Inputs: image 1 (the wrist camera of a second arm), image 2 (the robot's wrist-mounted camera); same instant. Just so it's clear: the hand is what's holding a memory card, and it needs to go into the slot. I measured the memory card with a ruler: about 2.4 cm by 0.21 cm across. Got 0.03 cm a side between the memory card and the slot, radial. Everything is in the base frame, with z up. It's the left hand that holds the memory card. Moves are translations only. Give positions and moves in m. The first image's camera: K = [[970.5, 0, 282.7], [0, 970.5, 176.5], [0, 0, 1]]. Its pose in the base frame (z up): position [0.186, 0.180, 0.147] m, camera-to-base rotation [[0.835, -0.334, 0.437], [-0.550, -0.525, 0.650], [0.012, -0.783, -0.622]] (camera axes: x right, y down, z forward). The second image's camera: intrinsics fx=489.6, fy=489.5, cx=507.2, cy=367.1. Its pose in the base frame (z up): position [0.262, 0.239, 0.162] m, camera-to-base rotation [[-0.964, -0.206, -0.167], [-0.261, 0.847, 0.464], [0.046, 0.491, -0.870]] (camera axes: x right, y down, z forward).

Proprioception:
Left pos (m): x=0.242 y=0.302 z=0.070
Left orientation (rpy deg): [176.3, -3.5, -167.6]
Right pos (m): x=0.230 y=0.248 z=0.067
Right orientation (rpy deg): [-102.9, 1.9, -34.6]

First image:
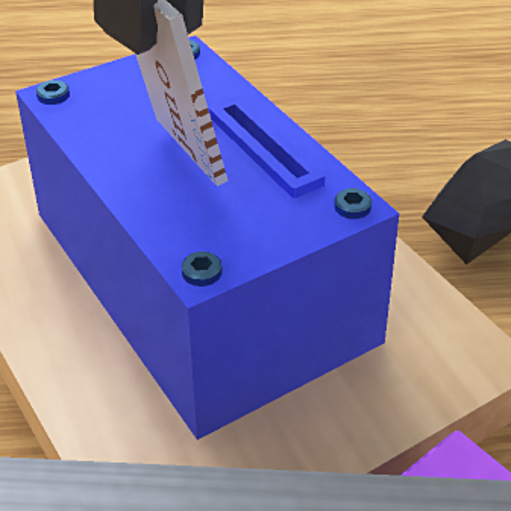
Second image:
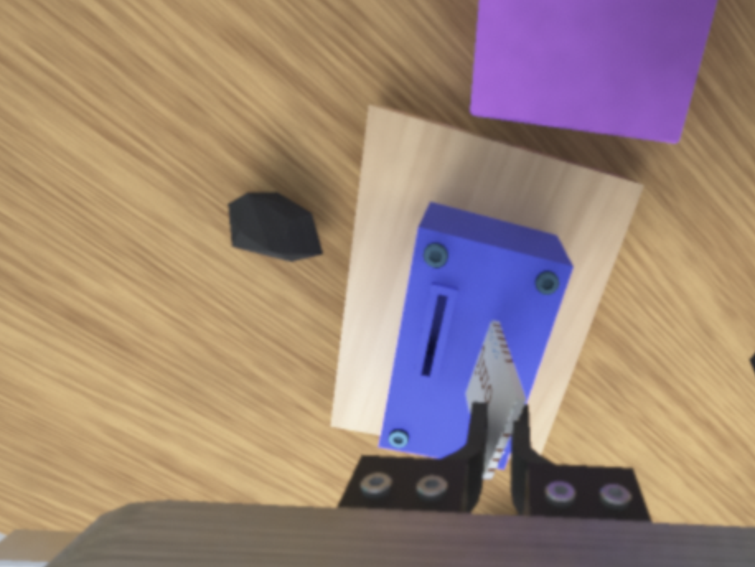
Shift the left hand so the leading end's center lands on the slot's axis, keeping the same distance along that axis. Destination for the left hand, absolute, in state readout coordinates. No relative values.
x=0.256 y=0.300 z=0.070
